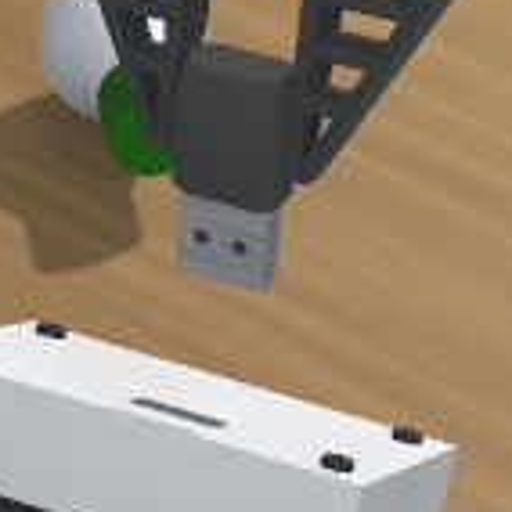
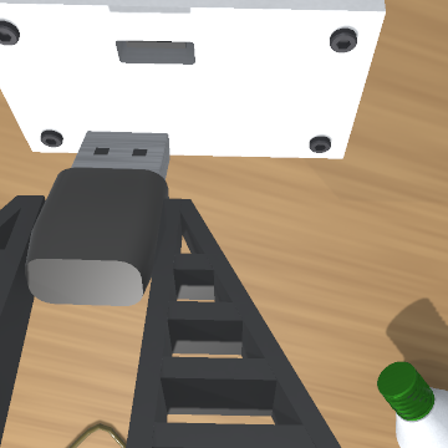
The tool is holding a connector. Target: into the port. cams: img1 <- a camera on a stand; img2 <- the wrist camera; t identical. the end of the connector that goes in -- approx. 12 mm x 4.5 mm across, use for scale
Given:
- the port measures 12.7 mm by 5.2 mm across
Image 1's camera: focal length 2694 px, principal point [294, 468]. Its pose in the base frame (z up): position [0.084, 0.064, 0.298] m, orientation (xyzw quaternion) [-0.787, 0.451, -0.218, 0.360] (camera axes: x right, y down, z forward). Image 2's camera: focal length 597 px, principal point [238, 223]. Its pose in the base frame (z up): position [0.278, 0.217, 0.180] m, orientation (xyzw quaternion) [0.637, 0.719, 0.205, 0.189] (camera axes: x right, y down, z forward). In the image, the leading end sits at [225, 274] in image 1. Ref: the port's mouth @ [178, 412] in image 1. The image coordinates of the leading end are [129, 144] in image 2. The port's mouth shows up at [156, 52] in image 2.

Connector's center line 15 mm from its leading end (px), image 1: [233, 168]
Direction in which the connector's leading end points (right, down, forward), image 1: [-0.08, 0.82, 0.57]
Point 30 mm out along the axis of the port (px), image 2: [138, 212]
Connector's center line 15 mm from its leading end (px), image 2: [109, 205]
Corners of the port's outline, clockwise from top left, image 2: [114, 40], [193, 41], [195, 64], [120, 63]
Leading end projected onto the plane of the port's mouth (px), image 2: [141, 50]
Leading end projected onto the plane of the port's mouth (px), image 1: [194, 418]
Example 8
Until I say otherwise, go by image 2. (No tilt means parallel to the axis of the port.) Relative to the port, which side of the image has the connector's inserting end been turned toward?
Right
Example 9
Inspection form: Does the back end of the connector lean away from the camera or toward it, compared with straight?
The back end leans 22° toward the camera.
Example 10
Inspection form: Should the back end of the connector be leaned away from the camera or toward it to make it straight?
The back end should be leaned 22° away from the camera.
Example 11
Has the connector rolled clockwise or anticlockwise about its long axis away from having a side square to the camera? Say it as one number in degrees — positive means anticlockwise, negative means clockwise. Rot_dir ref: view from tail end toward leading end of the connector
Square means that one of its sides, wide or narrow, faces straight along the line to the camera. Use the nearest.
20
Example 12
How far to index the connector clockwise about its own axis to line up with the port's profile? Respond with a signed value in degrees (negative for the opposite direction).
0
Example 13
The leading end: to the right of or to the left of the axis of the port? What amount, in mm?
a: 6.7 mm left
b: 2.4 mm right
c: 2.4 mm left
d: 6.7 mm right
c
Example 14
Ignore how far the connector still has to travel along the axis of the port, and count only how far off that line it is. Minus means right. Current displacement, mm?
2.4 mm
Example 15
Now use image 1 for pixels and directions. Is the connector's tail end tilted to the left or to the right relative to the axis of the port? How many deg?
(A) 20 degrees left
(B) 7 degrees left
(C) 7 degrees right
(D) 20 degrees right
B
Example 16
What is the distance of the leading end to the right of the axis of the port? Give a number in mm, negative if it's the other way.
2.0
